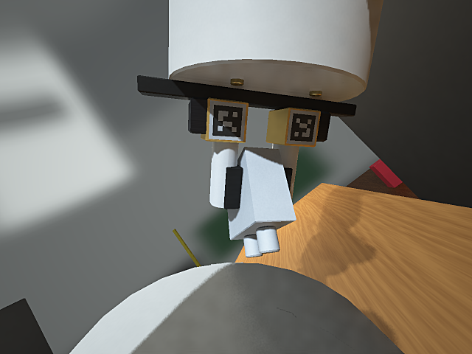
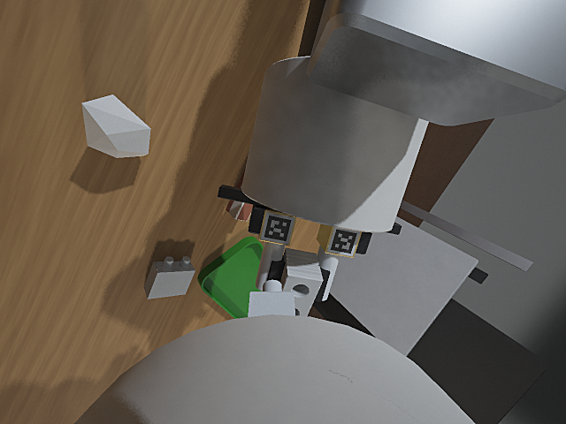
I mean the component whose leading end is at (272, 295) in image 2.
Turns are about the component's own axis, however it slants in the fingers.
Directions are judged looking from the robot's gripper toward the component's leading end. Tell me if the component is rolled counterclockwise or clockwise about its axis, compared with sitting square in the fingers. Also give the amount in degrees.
0°
